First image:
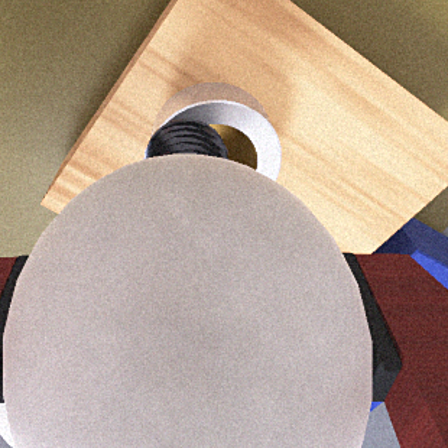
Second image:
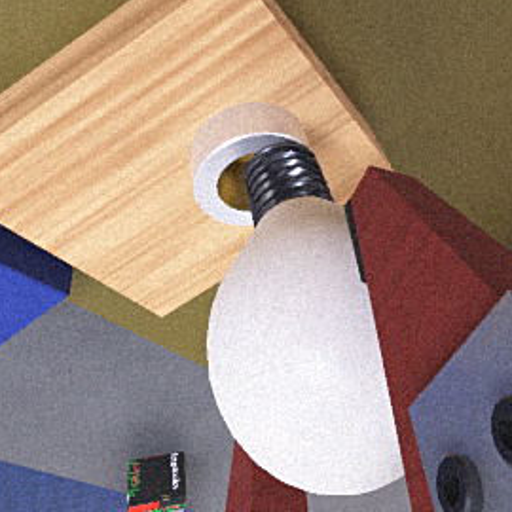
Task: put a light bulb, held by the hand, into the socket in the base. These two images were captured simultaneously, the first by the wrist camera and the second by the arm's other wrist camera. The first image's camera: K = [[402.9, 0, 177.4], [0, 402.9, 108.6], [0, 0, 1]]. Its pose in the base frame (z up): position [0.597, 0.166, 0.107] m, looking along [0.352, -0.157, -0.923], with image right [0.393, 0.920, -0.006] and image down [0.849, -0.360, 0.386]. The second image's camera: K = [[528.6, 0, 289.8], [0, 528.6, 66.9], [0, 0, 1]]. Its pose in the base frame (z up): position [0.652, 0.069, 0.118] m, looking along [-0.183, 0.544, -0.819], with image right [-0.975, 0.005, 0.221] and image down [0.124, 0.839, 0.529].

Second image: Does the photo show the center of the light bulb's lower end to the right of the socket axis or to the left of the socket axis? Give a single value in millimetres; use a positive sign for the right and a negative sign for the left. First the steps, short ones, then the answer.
Leading end at (280, 169), socket at (257, 182)
Gap along the axis ≈ 1.6 mm
Pushed straight in, it lands at (279, 164)
Its miss has a component of 26.3 px to the right
Scale that way ≈ 4.48 px/mm
Offset = 26.3 / 4.48 = 5.9 mm
So: +5.9
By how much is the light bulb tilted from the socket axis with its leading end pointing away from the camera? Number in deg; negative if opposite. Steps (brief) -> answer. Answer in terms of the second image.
Leading end at (280, 169)
50 mm back along its center line: (352, 407)
If it were straight, that would be at (353, 409)
The difference has a component of 2.7 px nearer to the camera
At about 3.18 px/mm, that's 2.7 / 3.18 = 0.8 mm
Its tail end leans asin(0.8 / 50) = 1° that way, so its leading end points further from the camera
So: +1
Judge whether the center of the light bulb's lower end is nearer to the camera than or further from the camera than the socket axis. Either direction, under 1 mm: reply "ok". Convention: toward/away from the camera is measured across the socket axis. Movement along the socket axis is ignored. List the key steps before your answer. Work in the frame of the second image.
The second image: leading end at (280, 169), socket at (257, 182)
The first image: leading end at (186, 153), socket at (214, 163)
Let g be the gap along the axis, d the offset away from the second image's camera, and s the offset to the right in the second image
s ≈ 5.9 mm
In the second image it looks -1.5 mm out along the axis: 0.71 g + 0.7 d - 0.02 s = -1.5
In the first image it looks -5.5 mm across the axis (right is positive): 0.92 d - 0.39 s = -5.5
Solving: g = 1.5 mm, d = -3.5 mm
So: nearer
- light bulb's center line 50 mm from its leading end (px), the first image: (185, 426)
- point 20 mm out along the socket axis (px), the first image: (224, 224)
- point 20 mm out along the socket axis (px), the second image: (274, 255)
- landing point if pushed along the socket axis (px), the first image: (186, 150)
